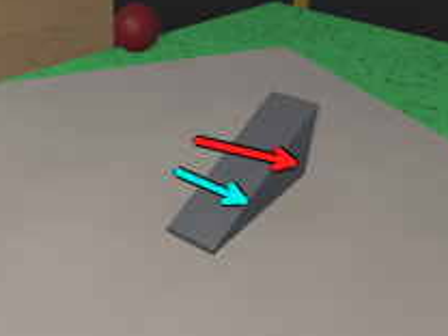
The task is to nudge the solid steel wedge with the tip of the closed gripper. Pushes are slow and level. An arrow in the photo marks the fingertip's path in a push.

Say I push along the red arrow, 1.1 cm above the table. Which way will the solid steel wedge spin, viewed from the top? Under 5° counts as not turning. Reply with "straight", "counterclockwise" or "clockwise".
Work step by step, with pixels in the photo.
The push goes from (197, 140) to (293, 162).
In the photo, it goes mostly right.
The center of mass is at (257, 167). Projected to the push's height, it's at (256, 172).
The push's line passes above the center of mass.
Pushing right, above the center of mass, turns it clockwise.
Answer: clockwise
